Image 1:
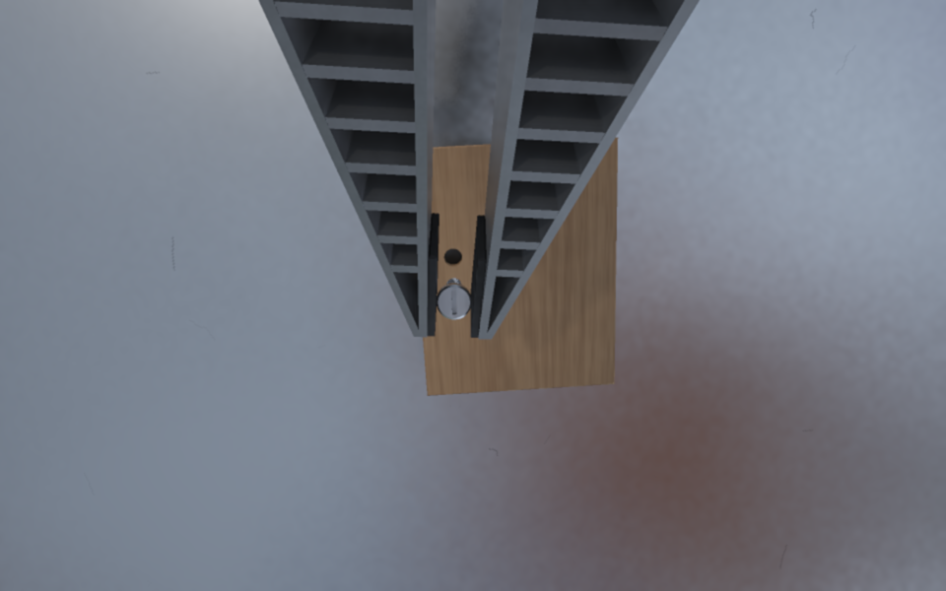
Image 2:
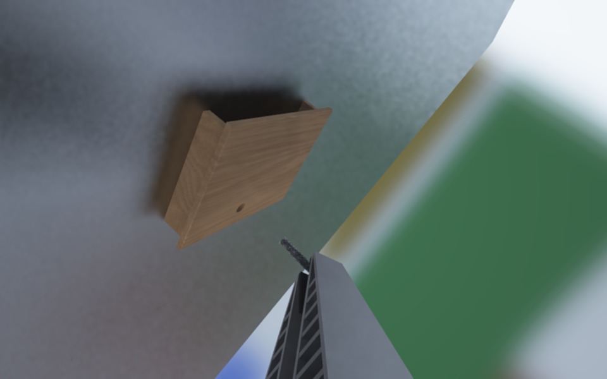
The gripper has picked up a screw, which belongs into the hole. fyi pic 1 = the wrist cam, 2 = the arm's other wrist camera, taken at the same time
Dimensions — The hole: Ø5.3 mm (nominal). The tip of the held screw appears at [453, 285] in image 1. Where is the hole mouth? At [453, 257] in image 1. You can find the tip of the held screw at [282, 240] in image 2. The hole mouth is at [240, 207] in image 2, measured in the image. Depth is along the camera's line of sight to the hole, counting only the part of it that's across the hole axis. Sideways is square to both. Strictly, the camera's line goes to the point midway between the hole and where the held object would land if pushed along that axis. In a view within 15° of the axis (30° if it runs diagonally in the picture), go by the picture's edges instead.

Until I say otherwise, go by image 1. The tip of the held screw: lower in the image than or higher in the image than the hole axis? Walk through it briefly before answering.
Tip at [453, 285], hole at [453, 257]
Gap along the axis ≈ 23.9 mm
Pushed straight in, it lands at [453, 265]
Its miss has a component of 7.9 px toward the bottom of the picture
Scale that way ≈ 3.35 px/mm
Offset = 7.9 / 3.35 = 2.4 mm
Answer: Lower

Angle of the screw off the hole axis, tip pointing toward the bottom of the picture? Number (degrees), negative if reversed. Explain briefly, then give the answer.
Tip at [453, 285]
20 mm back along its center line: [454, 299]
If it were straight, that would be at [454, 308]
The difference has a component of 8.2 px toward the top of the picture
At about 4.38 px/mm, that's 8.2 / 4.38 = 1.9 mm
Its rear end leans asin(1.9 / 20) = 5° that way, so its tip points toward the bottom of the picture
Answer: 5

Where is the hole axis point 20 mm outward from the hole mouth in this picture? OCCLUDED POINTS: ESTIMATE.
[453, 273]

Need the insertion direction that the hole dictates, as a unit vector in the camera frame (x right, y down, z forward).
[-0.04, -0.26, 0.96]

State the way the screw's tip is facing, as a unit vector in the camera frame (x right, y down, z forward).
[-0.03, -0.17, 0.98]

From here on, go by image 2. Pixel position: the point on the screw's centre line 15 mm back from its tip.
[306, 264]

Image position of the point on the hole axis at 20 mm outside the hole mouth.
[272, 236]

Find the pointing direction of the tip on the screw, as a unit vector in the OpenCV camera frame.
[-0.70, -0.63, 0.34]

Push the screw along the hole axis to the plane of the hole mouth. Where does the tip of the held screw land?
[243, 206]

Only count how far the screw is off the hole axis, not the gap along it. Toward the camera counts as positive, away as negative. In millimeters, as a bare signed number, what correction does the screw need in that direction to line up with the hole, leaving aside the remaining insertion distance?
1.9
